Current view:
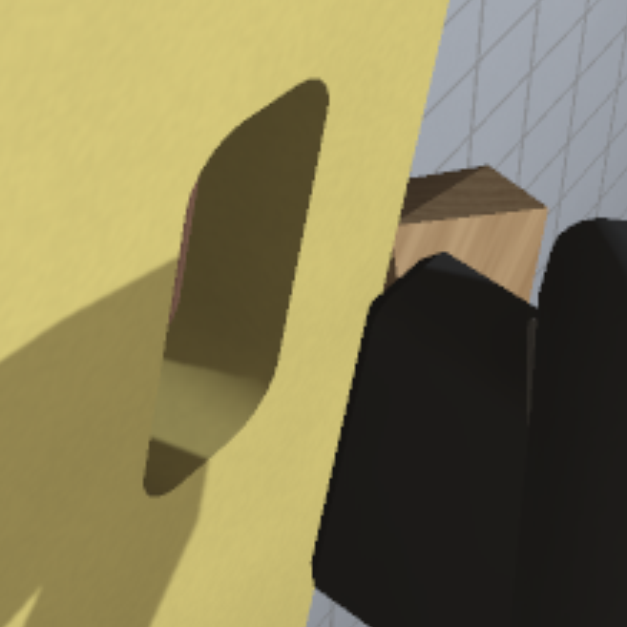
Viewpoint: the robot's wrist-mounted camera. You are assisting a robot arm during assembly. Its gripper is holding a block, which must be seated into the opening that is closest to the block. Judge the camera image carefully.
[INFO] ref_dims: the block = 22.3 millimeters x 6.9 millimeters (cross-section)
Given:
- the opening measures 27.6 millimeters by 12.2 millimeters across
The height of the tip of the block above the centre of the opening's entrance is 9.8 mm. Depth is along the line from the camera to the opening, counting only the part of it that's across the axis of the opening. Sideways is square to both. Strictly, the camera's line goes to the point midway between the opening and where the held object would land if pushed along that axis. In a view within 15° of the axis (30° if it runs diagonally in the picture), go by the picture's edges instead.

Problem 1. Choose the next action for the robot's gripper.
Shift the block 1.9 mm to the near side. Then slide it straight in.
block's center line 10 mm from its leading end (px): (514, 514)
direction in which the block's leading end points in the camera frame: [-0.82, -0.42, 0.39]
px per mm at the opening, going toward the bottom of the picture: 18.2
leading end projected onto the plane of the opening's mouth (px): (230, 325)
